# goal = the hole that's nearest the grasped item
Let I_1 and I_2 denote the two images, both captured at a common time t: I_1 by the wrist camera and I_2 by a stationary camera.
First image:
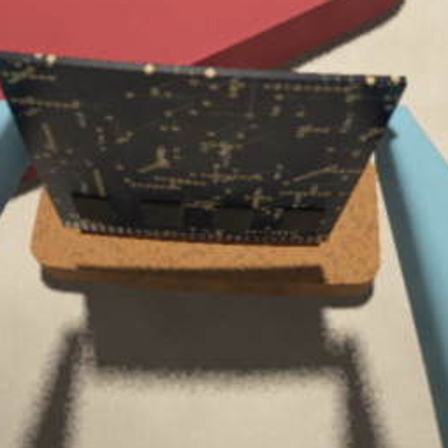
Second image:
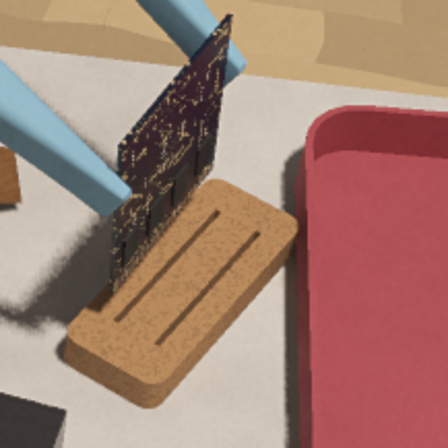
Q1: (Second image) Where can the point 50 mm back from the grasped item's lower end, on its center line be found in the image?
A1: [172, 120]

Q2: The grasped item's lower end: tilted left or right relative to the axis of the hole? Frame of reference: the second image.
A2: Right

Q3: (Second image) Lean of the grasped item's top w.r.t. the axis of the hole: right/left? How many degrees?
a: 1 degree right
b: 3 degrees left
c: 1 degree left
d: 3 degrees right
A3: b

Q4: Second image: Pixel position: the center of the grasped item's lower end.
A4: [161, 229]

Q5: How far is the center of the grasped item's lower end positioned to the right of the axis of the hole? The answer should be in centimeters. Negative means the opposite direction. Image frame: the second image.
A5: -0.40

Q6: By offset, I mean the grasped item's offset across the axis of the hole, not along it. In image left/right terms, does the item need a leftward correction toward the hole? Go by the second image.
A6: No

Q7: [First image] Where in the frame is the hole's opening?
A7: [197, 239]

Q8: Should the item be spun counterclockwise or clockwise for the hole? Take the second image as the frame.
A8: Clockwise

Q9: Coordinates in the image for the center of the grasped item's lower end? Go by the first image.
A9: [194, 235]

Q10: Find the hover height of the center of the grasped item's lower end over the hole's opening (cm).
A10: 1.40 cm

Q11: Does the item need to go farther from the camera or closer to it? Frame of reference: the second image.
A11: Closer to the camera, by 0.8 mm.

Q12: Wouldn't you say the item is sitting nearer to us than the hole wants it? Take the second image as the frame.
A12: No

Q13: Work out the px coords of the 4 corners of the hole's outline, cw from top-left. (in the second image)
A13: [215, 209], [220, 212], [119, 321], [114, 318]

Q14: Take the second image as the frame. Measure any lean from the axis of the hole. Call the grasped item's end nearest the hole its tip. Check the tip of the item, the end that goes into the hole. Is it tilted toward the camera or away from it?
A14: Away from it

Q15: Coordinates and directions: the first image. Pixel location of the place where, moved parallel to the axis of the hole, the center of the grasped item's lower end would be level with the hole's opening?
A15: [200, 254]

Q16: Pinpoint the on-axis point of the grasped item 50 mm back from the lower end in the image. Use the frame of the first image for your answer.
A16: [195, 131]

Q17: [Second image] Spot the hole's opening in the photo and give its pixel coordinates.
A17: [168, 264]

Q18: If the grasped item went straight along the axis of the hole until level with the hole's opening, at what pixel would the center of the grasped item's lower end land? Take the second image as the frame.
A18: [156, 260]

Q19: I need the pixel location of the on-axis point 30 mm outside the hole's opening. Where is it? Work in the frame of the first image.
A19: [183, 191]

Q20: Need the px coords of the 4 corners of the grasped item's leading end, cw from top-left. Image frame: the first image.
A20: [68, 221], [321, 236], [321, 242], [67, 228]
